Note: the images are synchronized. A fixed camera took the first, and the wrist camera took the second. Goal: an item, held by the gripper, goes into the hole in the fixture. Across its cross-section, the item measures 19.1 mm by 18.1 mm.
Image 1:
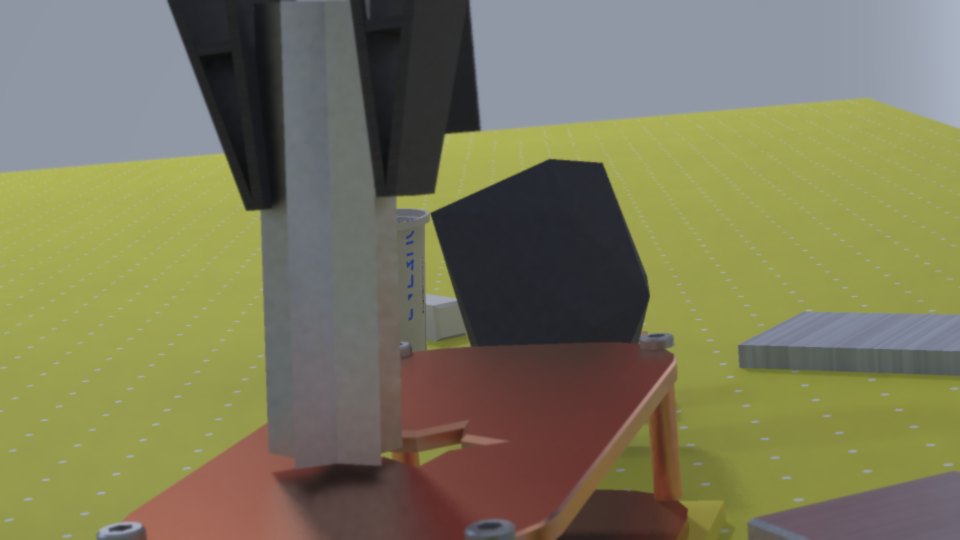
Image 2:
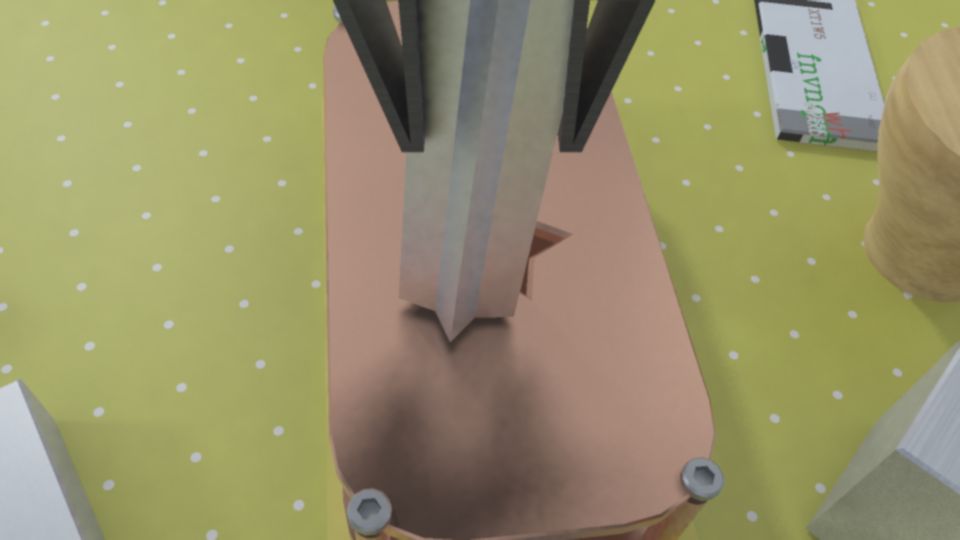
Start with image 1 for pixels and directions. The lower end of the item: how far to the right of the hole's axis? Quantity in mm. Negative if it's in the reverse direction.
-11.5
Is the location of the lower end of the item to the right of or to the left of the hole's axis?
left
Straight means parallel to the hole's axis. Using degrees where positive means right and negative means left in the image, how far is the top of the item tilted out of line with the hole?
4°
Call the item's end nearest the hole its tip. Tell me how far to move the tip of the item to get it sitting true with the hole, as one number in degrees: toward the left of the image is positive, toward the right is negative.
-4°
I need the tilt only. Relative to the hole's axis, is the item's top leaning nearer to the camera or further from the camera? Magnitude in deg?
2 degrees further
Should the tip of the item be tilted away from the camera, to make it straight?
Yes
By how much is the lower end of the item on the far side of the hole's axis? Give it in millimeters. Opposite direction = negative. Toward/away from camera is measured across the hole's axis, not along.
-8.7
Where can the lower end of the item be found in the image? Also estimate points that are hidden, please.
[336, 454]
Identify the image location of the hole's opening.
[416, 443]
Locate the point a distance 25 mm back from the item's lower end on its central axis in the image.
[331, 278]
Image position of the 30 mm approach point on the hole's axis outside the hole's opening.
[396, 240]
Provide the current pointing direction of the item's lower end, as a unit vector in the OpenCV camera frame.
[0.02, 0.99, 0.12]
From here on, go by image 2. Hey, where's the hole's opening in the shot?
[495, 238]
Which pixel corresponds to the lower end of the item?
[458, 292]
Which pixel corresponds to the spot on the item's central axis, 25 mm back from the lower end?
[474, 185]
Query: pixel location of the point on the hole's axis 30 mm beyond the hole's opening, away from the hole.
[510, 112]
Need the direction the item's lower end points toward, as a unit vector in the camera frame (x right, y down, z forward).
[-0.11, 0.63, 0.77]
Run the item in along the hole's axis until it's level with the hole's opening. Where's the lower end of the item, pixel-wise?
[458, 298]
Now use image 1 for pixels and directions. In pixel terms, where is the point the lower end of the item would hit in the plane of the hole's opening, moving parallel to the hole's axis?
[337, 465]
